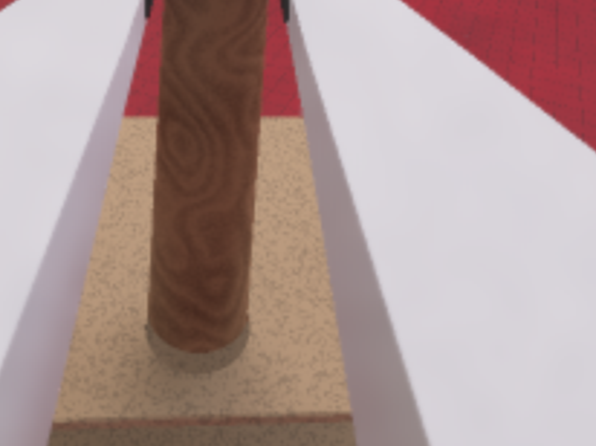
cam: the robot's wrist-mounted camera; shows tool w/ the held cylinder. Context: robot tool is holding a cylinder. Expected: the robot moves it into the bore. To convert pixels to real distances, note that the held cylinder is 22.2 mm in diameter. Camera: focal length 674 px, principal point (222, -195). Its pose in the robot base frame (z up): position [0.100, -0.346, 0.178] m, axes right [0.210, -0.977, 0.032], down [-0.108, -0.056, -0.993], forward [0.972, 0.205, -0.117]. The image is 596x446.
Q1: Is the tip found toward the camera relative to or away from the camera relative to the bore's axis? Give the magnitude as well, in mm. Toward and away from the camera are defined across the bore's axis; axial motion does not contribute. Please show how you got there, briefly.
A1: Tip at (197, 316), bore at (197, 324)
Gap along the axis ≈ 4.4 mm
Pushed straight in, it lands at (196, 334)
Its miss has a component of 10.2 px toward the camera
Scale that way ≈ 3.96 px/mm
Offset = 10.2 / 3.96 = 2.6 mm
=> Toward, 2.6 mm
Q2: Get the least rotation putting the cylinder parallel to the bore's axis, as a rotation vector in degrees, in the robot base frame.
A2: [-1, -2, 0]
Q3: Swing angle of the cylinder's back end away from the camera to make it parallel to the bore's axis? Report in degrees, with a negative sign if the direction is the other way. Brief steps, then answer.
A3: Tip at (197, 316)
50 mm back along its center line: (209, 101)
If it were straight, that would be at (203, 104)
The difference has a component of 3.2 px away from the camera
At about 2.6 px/mm, that's 3.2 / 2.6 = 1.2 mm
Its back end leans asin(1.2 / 50) = 1° that way, so its tip points toward the camera
=> -1
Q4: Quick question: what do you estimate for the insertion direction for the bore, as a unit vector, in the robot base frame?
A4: [0.00, 0.00, -1.00]
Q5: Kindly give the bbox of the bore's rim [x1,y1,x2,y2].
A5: [145, 281, 250, 373]
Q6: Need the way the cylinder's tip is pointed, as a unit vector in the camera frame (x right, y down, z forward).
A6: [-0.06, 0.99, 0.09]
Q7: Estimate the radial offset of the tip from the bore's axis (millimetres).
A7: 2.6 mm
